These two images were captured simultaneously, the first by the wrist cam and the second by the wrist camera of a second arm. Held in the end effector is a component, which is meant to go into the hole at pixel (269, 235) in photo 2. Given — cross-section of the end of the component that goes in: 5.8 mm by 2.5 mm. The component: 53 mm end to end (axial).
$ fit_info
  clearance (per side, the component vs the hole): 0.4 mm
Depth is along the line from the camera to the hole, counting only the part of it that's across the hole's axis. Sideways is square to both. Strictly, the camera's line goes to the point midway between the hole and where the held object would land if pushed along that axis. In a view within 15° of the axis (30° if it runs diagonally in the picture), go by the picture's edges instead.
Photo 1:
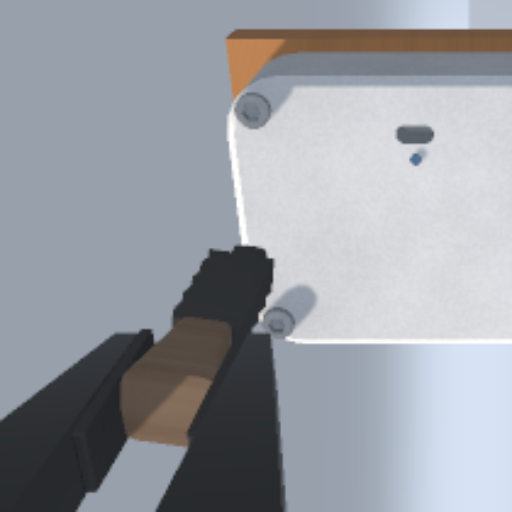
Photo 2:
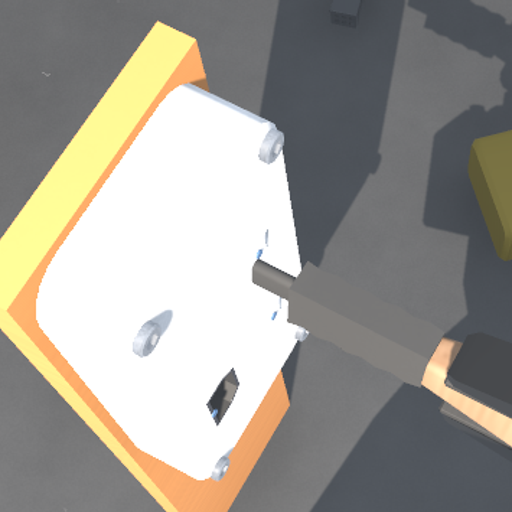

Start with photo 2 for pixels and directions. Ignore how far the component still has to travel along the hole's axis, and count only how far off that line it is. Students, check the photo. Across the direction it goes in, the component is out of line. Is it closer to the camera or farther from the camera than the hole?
Closer
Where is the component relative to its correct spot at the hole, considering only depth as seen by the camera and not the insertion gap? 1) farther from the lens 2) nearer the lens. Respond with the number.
2
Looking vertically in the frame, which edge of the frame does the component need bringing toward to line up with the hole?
The top edge
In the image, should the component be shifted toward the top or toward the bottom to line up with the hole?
Toward the top
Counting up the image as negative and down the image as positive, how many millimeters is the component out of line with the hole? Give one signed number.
+6.8 mm
